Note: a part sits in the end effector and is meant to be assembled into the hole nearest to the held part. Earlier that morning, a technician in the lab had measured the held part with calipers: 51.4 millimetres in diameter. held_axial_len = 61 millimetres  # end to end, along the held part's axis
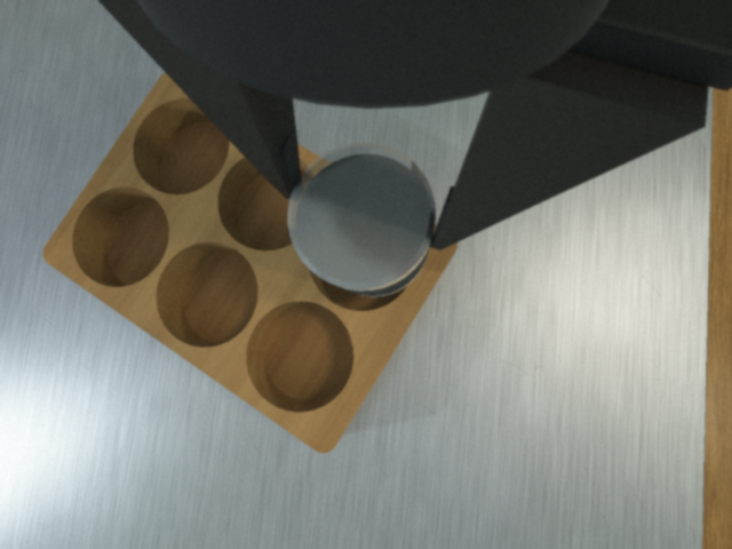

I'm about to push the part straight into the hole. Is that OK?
Not yet. Move the part 7.9 mm left and 3.8 mm down in the image. Then guide it straight in.

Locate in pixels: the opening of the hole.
(361, 257)

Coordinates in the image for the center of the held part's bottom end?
(374, 243)

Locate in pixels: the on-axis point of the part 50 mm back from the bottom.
(363, 220)

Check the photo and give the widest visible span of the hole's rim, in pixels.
108 px

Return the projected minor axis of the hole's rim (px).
105 px

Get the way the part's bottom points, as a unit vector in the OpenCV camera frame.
[0.11, 0.10, 0.99]

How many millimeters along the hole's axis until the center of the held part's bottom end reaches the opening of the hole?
Unclear from nearly end-on: probably 3 to 25 mm. A side view would help.

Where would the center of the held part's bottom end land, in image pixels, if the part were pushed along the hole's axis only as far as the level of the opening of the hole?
(376, 249)

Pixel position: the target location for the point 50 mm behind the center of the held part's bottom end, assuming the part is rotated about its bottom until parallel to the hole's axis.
(366, 218)
